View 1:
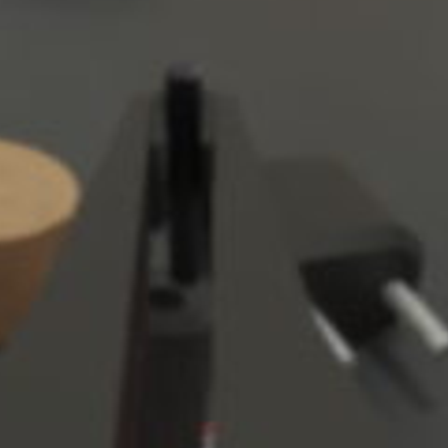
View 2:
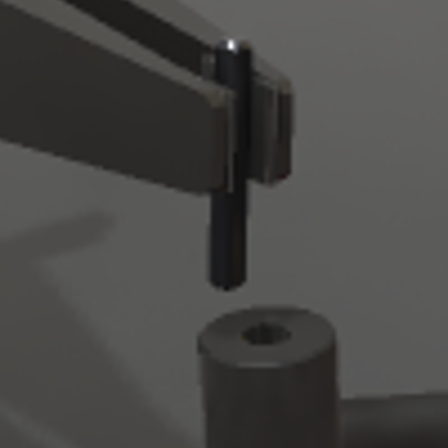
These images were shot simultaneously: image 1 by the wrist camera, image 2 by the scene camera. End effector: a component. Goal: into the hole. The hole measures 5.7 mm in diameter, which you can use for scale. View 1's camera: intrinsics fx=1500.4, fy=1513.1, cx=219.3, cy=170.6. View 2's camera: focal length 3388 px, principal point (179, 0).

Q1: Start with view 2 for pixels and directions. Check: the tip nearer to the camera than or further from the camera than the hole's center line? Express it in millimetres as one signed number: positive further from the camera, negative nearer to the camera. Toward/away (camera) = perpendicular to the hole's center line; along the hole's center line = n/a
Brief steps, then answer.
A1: View 2: tip at (226, 285), hole at (266, 333)
View 1: tip at (185, 281), hole at (164, 297)
Let g be the gap along the axis, d the offset away from view 2's camera, and s the offset to the right in view 2
s ≈ -4.3 mm
In view 2 it looks 5.8 mm out along the axis: 0.91 g + 0.42 d = 5.8
In view 1 it looks 2.3 mm out along the axis: 0.84 g - 0.46 d + 0.28 s = 2.3
Solving: g = 5.4 mm, d = 2.2 mm
Answer: +2.2

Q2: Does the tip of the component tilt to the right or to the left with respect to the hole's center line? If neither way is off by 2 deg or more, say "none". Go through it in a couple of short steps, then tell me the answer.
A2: Tip at (226, 285)
20 mm back along its center line: (231, 120)
If it were straight, that would be at (215, 125)
The difference has a component of 16.4 px to the right
At about 8.79 px/mm, that's 16.4 / 8.79 = 1.9 mm
Its tail end leans asin(1.9 / 20) = 5° that way, so its tip points to the left
Answer: Left

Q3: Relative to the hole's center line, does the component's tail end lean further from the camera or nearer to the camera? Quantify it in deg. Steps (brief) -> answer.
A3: If it were straight, the component would be seen about 66° from end-on
It's seen about 70° from end-on
Its tail end leans 70 - 66 = 4° further from the camera, so its tip points nearer to the camera
Answer: 4 deg further

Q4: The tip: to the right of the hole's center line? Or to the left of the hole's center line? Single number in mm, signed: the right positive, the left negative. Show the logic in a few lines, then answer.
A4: Tip at (226, 285), hole at (266, 333)
Gap along the axis ≈ 5.4 mm
Pushed straight in, it lands at (229, 328)
Its miss has a component of 37.0 px to the left
Scale that way ≈ 8.64 px/mm
Offset = 37.0 / 8.64 = 4.3 mm
Answer: -4.3
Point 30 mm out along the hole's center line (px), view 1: (188, 88)
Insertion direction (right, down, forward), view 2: [0.07, 0.94, 0.33]
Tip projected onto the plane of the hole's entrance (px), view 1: (181, 316)
